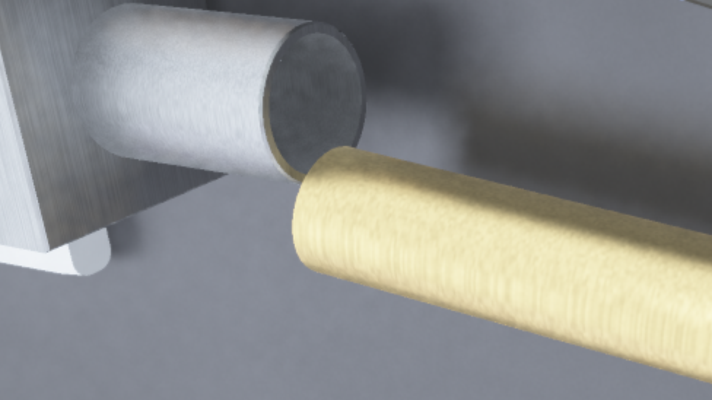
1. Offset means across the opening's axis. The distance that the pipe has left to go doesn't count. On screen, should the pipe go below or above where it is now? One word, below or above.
above
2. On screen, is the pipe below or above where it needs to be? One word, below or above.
below
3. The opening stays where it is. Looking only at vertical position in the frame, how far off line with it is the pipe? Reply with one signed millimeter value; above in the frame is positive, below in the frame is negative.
-16.6 mm
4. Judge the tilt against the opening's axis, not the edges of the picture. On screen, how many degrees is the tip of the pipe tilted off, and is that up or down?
5°, up
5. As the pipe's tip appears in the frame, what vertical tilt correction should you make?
Tip tilted down
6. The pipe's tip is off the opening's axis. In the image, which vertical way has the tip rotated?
Up
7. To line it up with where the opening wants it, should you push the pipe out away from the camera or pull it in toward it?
Pull in
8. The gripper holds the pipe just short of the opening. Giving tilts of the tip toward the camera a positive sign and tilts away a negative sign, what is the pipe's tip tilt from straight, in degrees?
+2°
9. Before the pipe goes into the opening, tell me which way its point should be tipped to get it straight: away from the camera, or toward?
Away
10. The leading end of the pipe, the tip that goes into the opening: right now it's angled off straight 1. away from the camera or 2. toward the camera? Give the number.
2
